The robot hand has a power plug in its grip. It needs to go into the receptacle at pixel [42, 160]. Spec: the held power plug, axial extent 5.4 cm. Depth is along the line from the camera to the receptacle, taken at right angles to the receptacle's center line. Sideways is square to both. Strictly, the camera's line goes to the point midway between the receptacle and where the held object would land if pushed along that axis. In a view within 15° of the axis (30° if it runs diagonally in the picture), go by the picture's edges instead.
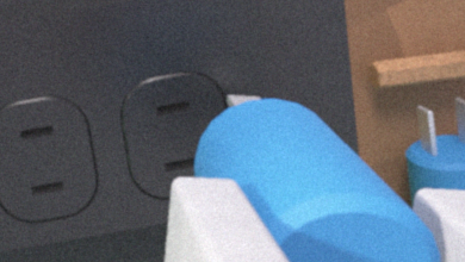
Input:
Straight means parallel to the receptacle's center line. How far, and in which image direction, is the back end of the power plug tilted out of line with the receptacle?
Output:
4° to the left
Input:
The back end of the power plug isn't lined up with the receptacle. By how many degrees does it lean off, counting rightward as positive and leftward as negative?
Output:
-4°
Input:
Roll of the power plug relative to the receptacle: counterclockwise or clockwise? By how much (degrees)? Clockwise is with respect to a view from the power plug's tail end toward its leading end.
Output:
Clockwise, 13°
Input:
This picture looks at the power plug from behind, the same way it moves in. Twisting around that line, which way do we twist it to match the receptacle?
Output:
Counterclockwise.
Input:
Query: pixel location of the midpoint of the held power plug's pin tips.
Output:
[238, 128]
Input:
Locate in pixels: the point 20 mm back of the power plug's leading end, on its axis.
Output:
[268, 171]
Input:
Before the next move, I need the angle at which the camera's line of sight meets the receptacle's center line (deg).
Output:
23°
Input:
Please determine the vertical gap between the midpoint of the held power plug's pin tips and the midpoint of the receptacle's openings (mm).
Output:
3.4 mm
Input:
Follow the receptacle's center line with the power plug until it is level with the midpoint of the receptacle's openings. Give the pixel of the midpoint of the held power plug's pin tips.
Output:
[233, 122]
